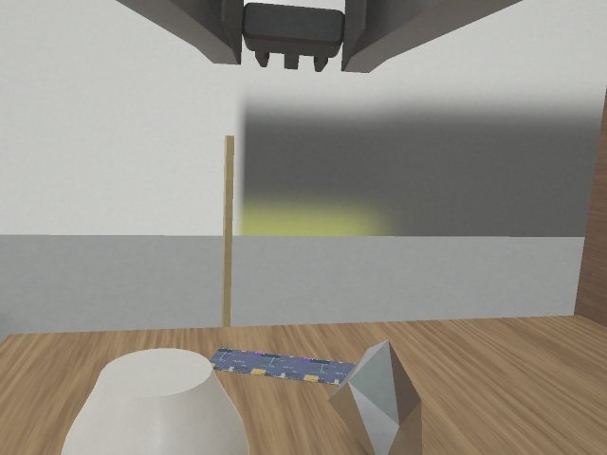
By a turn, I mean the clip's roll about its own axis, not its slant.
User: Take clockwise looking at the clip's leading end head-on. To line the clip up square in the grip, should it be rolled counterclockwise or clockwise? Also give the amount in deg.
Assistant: 1° clockwise
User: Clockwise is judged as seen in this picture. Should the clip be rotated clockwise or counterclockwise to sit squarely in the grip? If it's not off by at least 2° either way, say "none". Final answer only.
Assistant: none
